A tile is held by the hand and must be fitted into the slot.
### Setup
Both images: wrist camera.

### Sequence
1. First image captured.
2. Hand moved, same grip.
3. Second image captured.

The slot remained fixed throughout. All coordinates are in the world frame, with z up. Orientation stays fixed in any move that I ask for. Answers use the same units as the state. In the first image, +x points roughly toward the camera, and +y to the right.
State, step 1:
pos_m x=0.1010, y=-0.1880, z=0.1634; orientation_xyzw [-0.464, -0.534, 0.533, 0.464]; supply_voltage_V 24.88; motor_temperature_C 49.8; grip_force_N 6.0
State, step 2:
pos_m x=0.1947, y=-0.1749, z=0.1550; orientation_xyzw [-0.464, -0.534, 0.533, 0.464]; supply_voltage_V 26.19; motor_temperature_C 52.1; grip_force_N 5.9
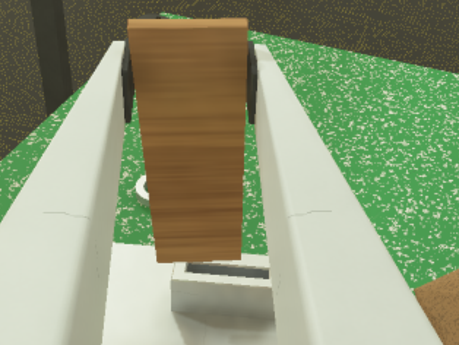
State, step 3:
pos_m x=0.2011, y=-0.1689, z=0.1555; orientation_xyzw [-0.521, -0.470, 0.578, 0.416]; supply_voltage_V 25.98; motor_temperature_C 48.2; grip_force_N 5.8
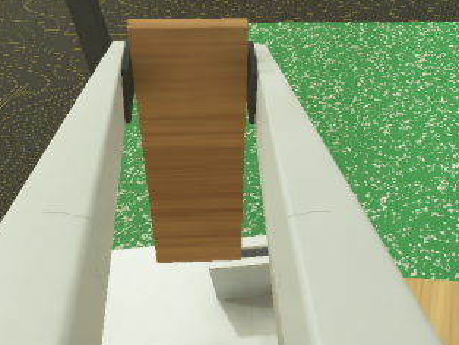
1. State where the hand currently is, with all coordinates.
x=0.2011, y=-0.1689, z=0.1555
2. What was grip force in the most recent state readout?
5.8 N
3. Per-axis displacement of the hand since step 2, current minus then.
x=0.0064, y=0.0060, z=0.0005
